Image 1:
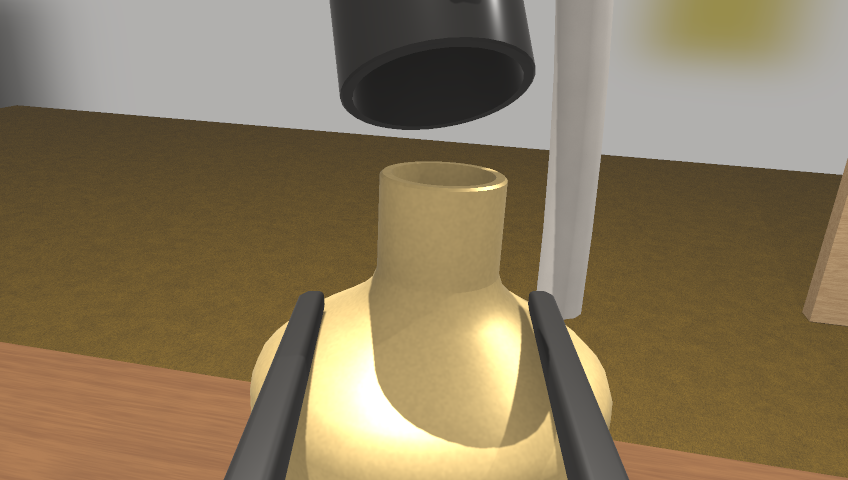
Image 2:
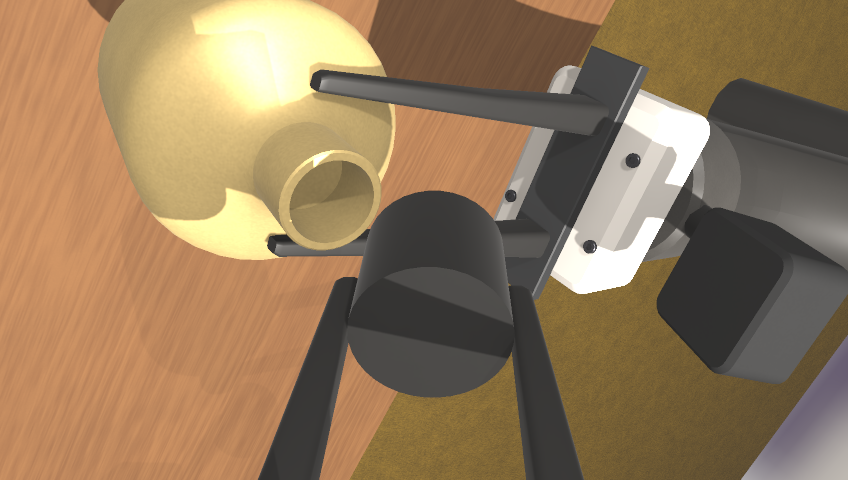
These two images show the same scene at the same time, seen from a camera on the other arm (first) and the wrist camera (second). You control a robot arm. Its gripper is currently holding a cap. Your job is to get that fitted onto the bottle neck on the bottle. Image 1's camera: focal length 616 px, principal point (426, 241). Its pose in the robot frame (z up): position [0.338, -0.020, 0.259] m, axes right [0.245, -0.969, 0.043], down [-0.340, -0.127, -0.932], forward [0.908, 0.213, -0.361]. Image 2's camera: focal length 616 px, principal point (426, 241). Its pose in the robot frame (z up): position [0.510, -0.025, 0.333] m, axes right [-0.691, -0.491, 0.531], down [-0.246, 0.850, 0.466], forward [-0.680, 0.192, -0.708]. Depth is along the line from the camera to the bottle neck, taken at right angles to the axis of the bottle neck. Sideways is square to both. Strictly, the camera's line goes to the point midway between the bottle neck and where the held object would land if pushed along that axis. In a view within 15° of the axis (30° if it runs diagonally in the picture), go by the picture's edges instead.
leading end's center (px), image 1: (438, 91)
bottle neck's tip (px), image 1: (443, 173)
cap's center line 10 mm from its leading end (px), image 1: (429, 27)
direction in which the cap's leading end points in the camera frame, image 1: [0.13, 0.97, -0.20]
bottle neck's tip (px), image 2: (333, 202)
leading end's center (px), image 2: (434, 251)
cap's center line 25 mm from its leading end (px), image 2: (430, 330)
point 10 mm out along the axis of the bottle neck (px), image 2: (353, 224)
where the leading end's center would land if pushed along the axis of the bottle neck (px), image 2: (399, 218)
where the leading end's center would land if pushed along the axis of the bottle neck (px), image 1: (432, 197)
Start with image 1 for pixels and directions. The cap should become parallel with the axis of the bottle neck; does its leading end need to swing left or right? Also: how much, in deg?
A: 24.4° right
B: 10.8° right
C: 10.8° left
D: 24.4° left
C
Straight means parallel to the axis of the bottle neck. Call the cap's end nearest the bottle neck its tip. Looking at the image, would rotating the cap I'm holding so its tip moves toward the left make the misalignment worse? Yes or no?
No
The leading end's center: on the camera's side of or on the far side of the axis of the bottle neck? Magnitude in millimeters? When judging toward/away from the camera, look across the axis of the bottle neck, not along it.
camera's side, 16.9 mm
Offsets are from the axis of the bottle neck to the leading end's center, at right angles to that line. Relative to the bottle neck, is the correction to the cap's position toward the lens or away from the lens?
Away from the lens
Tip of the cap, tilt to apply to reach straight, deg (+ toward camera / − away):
-30.2°
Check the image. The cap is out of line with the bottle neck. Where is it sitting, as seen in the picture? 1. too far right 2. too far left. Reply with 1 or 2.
2
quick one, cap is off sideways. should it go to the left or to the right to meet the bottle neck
to the right
